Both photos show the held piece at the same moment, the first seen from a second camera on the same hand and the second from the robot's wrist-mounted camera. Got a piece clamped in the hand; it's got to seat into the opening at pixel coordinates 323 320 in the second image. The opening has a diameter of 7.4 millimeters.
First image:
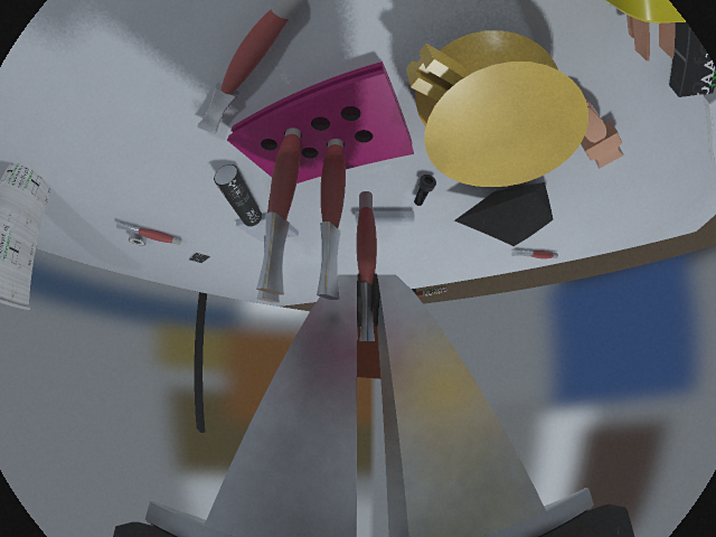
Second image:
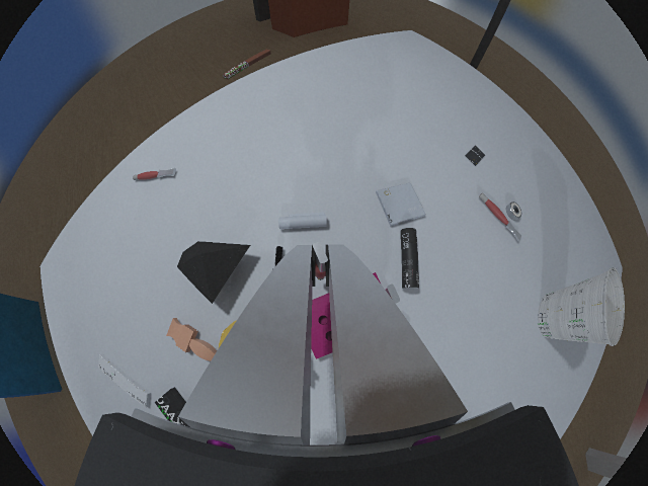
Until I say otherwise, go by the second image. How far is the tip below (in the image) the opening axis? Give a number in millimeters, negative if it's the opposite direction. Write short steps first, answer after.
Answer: Tip at (320, 275), opening at (323, 320)
Gap along the axis ≈ 7.6 mm
Pushed straight in, it lands at (320, 277)
Its miss has a component of 42.8 px up in the image
Scale that way ≈ 1.31 px/mm
Offset = 42.8 / 1.31 = 32.7 mm
=> -32.7

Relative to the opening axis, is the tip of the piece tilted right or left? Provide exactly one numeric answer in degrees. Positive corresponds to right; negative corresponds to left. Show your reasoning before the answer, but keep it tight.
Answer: Tip at (320, 275)
50 mm back along its center line: (320, 261)
If it were straight, that would be at (320, 261)
The difference has a component of 0.0 px left
At about 1.9 px/mm, that's 0.0 / 1.9 = 0.0 mm
Its tail end leans asin(0.0 / 50) = 0° that way
=> 0

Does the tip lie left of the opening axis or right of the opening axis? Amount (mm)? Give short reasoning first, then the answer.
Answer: Tip at (320, 275), opening at (323, 320)
Gap along the axis ≈ 7.6 mm
Pushed straight in, it lands at (320, 277)
Its miss has a component of 2.8 px left
Scale that way ≈ 1.32 px/mm
Offset = 2.8 / 1.32 = 2.1 mm
=> left, 2.1 mm

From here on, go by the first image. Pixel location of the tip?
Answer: (365, 194)

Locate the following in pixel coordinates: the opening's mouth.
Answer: (363, 136)

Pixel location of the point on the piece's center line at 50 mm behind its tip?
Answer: (367, 295)

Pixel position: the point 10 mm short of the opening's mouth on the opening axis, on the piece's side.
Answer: (364, 154)

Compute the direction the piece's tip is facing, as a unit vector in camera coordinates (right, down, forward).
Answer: [0.00, -0.96, 0.28]

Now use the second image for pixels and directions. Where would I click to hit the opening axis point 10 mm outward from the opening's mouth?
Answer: (323, 320)

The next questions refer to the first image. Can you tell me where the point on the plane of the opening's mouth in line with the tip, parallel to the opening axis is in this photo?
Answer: (365, 182)

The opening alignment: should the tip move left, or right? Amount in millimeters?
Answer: left, 0.4 mm

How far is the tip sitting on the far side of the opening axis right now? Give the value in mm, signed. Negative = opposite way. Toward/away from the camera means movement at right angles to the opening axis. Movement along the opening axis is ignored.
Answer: 32.9

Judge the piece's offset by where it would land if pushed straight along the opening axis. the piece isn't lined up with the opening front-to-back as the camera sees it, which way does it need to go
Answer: forward, toward the camera
